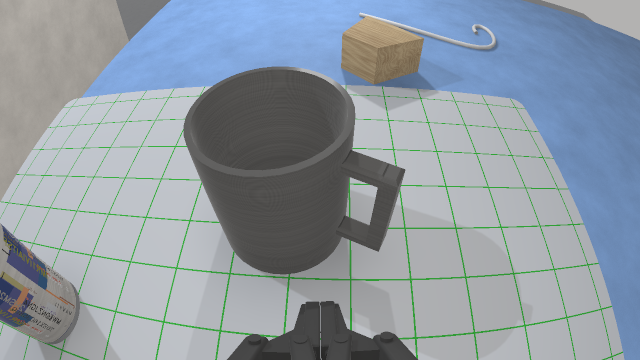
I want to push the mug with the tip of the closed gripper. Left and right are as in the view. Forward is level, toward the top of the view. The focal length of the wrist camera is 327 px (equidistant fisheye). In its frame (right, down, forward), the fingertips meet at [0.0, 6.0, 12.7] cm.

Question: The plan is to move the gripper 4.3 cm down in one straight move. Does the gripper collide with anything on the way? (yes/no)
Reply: no

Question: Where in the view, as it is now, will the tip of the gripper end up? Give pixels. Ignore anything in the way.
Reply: [320, 343]

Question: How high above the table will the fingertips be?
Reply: 1.3 cm
